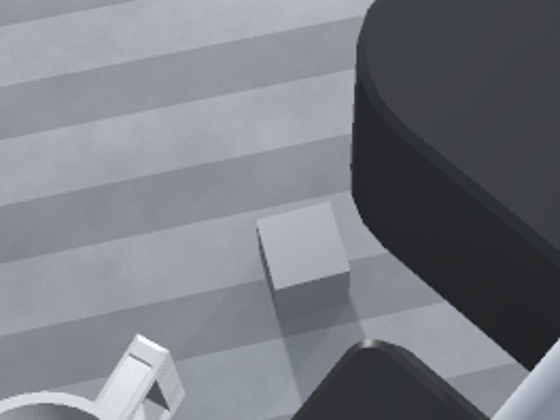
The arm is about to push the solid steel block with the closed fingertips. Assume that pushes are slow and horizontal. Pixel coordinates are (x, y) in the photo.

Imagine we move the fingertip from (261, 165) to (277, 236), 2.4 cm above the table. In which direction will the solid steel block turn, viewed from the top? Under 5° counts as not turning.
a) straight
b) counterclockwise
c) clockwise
b
